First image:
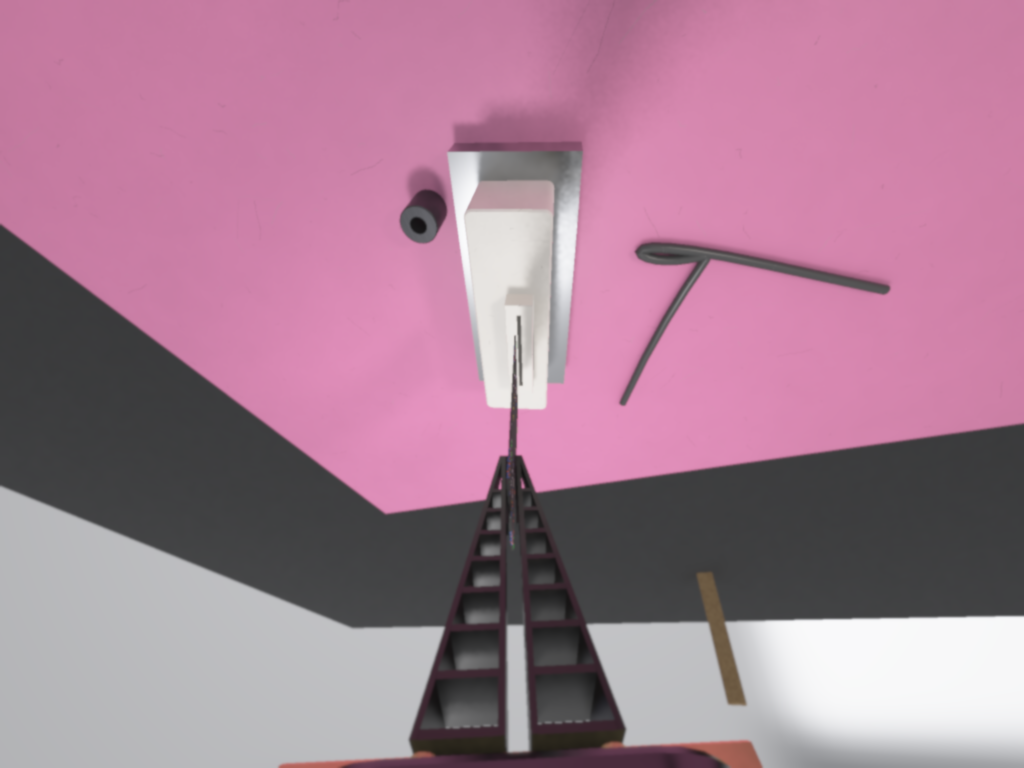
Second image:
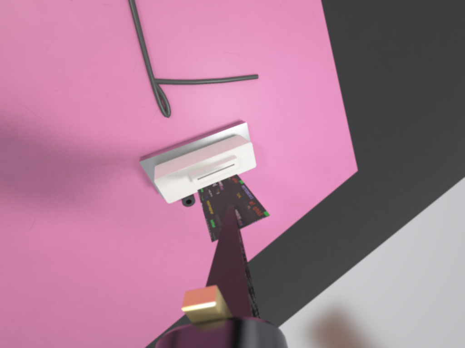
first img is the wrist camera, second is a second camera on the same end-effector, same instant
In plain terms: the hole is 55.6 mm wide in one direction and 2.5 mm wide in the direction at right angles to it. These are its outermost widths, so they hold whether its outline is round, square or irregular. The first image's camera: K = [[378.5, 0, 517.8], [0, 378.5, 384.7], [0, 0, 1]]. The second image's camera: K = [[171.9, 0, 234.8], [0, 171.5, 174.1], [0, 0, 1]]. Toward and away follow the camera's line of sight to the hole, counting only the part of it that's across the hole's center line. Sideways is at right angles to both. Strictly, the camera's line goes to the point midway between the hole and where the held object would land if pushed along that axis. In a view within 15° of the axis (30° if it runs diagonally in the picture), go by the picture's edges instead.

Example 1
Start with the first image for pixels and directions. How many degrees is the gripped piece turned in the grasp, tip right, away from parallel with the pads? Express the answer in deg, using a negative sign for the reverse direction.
3

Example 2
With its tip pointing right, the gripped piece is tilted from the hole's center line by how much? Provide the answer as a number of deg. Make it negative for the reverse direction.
-3

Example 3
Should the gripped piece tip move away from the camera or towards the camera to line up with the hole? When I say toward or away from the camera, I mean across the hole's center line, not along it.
Away

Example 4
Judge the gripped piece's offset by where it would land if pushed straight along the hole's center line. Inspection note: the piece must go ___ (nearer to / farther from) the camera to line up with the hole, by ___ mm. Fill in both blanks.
Farther from, 5 mm

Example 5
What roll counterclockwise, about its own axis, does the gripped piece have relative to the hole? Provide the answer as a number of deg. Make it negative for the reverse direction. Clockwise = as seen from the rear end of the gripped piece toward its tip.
0

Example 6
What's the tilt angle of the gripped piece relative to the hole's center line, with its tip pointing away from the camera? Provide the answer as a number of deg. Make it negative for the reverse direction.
1

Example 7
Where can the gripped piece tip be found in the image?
(516, 374)

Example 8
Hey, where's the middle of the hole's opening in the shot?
(519, 353)

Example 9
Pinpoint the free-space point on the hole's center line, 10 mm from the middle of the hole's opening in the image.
(518, 364)

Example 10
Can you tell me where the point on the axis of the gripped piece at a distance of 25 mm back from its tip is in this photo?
(515, 407)

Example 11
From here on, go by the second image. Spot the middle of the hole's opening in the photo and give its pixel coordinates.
(216, 171)

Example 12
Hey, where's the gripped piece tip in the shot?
(217, 181)

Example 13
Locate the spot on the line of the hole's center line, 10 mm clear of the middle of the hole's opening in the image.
(218, 175)

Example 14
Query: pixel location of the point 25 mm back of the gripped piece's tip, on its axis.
(222, 191)

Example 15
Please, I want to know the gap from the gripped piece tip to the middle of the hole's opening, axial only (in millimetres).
24

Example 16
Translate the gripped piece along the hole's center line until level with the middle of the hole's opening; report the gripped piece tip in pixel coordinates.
(212, 173)

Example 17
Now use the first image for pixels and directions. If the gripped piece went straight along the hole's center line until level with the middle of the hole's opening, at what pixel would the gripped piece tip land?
(519, 346)
